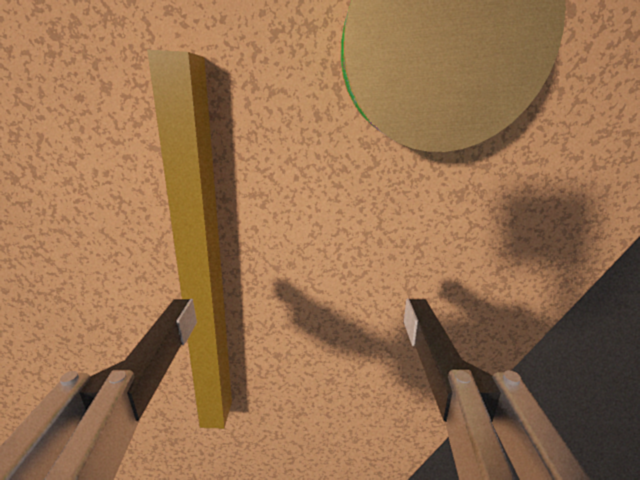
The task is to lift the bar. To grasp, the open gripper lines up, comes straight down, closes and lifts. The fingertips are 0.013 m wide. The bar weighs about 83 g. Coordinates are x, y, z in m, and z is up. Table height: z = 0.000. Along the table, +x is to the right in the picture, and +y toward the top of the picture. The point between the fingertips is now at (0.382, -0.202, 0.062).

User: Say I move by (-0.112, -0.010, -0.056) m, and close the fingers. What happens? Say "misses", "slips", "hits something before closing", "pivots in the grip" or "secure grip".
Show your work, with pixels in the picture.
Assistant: Open fingertips: (45, 269) and (199, 268)
Their height above the table: 0.006 m
Way in: a finger hits the bar at (187, 273).
Answer: hits something before closing

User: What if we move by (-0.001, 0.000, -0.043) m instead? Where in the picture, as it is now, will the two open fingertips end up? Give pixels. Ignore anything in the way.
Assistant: (218, 265) and (385, 265)

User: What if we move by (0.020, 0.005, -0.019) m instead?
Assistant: (248, 279) and (438, 278)

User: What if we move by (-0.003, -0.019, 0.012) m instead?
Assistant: (185, 362) and (400, 362)

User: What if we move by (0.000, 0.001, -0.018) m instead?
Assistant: (206, 287) and (397, 287)

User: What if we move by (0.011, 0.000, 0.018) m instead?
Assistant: (207, 337) and (443, 337)

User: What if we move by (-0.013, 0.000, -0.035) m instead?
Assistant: (192, 272) and (365, 272)

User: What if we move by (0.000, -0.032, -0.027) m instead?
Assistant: (219, 329) and (388, 328)

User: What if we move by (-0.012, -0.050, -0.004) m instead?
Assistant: (189, 386) and (371, 386)
